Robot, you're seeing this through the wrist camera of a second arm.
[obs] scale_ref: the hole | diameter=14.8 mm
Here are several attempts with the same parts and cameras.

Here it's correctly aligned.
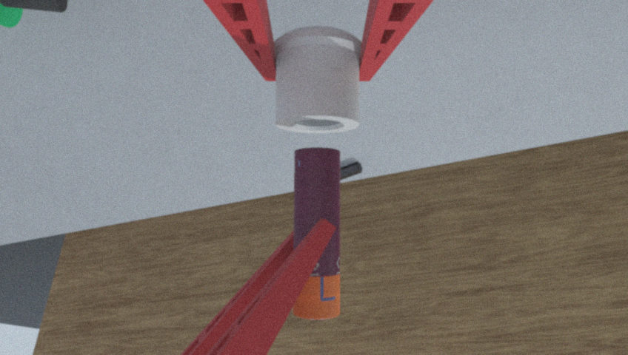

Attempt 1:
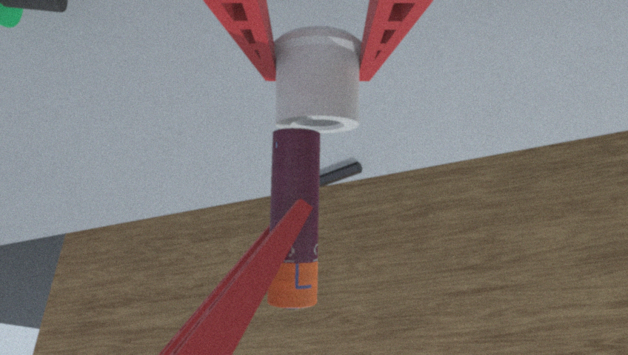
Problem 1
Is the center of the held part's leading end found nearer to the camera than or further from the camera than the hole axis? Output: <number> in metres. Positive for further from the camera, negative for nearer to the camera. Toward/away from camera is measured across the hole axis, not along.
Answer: -0.0057
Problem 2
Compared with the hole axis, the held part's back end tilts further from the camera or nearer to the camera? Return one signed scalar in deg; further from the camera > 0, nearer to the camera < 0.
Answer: 0

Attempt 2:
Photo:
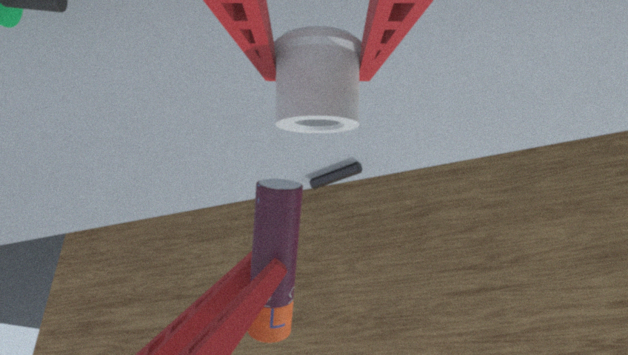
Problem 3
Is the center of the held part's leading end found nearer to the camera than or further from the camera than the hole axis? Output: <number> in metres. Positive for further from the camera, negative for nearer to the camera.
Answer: -0.0021
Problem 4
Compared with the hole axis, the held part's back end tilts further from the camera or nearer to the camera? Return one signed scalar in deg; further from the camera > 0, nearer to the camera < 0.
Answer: 17

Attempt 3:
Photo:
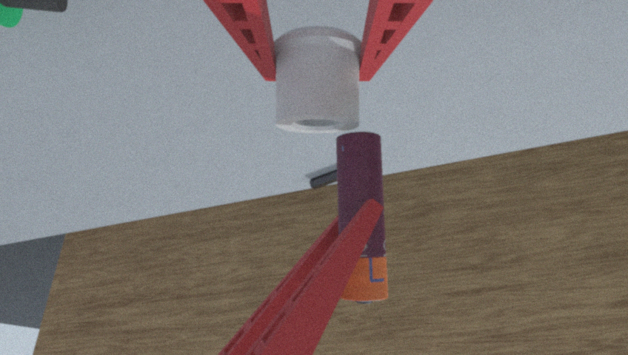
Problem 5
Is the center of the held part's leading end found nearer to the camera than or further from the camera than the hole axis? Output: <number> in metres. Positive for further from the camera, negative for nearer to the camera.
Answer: 0.0035
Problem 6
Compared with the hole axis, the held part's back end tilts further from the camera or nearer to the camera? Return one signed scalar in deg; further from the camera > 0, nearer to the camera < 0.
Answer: -5

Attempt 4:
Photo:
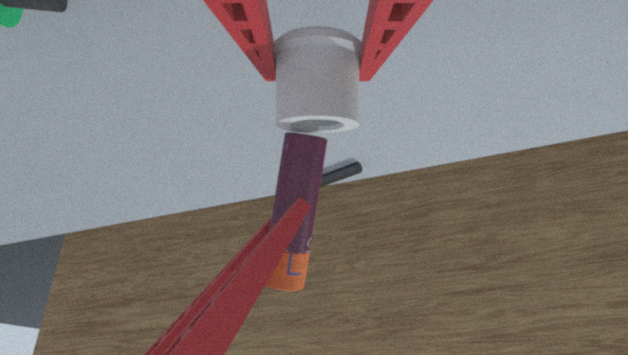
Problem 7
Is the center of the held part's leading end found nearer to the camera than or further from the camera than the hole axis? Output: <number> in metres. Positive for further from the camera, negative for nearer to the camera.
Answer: 0.0061
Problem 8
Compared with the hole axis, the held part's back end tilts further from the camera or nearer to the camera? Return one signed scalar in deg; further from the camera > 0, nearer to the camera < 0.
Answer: 6

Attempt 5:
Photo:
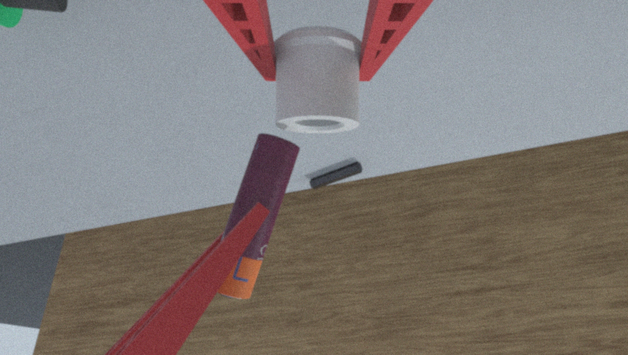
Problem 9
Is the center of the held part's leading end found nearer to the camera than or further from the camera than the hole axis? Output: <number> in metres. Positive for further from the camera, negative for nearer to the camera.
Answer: 0.0049
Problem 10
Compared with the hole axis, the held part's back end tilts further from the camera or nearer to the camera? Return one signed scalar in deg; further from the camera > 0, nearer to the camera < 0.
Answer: -2

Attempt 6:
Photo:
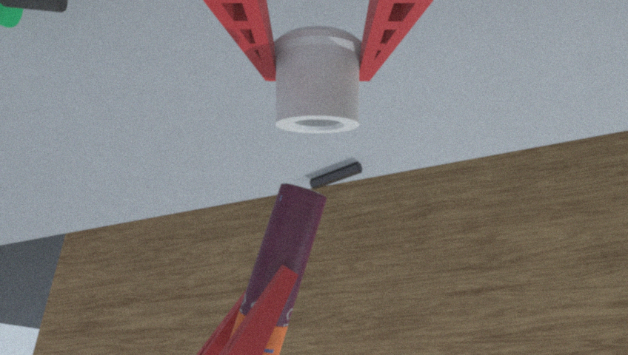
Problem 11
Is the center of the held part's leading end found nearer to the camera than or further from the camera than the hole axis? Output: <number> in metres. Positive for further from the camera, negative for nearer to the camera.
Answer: -0.0058
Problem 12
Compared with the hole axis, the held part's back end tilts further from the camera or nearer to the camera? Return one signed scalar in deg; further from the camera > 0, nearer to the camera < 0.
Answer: -5

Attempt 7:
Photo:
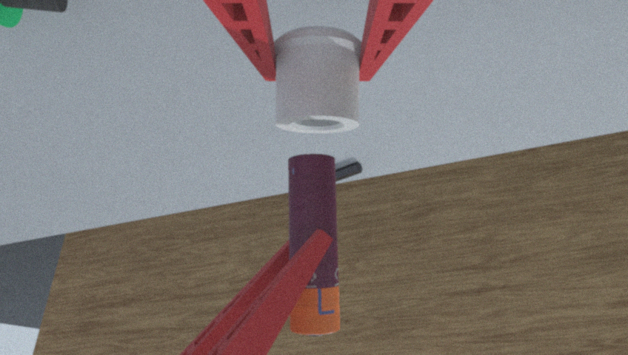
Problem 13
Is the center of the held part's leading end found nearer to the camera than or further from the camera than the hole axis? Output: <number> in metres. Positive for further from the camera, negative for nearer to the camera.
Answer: -0.0032
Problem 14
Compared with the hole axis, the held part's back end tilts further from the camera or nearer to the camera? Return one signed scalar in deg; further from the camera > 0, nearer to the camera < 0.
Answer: -4
